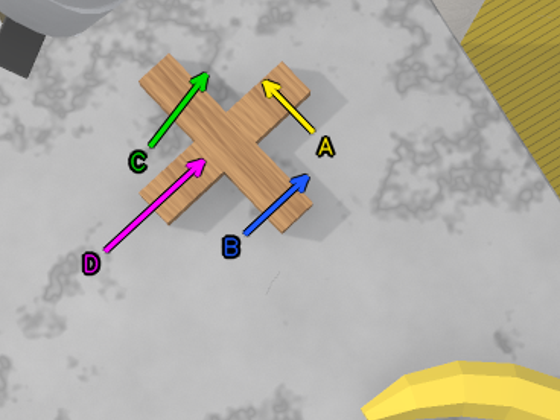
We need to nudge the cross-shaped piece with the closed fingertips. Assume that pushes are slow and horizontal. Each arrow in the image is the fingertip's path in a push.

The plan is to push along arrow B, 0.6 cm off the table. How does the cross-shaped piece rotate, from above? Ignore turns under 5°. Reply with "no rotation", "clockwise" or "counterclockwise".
counterclockwise
